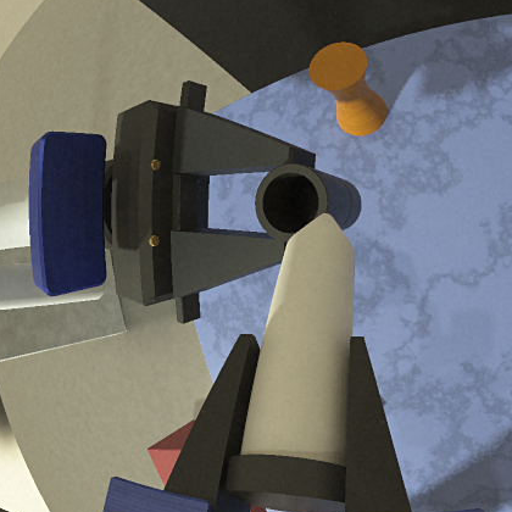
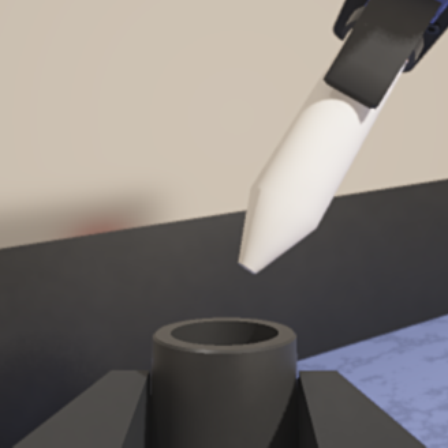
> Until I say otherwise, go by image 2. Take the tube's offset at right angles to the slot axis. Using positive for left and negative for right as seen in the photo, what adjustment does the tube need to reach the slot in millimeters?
+4.4 mm

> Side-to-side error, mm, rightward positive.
4.4 mm

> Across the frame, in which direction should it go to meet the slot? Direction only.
left

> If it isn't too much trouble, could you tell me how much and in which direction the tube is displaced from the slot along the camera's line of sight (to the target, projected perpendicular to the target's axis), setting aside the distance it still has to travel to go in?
15.1 mm away from the camera

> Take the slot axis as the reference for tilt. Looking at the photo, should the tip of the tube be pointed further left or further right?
It should be pointed further right.

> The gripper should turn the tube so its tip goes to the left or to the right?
So the tip goes to the right.

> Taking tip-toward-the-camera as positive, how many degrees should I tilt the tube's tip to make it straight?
-12 degrees

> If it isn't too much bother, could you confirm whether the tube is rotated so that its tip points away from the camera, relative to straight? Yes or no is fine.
No

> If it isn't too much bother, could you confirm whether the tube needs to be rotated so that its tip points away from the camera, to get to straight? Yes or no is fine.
Yes
